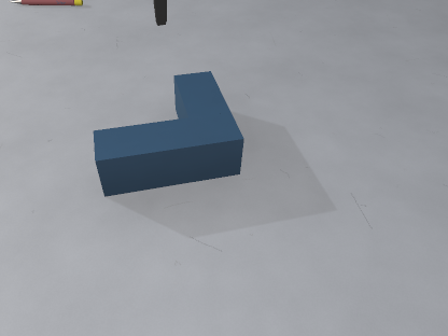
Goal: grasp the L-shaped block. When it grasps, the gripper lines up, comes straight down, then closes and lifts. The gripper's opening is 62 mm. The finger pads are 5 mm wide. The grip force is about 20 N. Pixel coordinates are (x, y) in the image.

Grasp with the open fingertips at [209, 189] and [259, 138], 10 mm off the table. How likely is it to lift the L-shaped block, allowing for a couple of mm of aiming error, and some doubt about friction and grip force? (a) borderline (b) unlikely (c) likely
b
